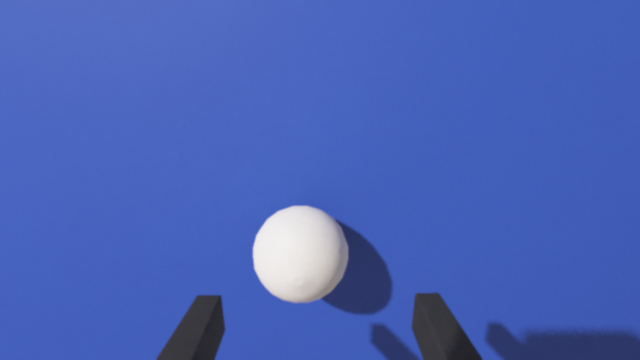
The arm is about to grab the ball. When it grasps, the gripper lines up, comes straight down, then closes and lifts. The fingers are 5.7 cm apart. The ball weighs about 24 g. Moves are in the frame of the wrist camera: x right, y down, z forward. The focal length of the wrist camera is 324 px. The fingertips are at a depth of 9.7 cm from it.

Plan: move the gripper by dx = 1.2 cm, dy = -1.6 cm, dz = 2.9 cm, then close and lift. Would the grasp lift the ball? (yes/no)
no
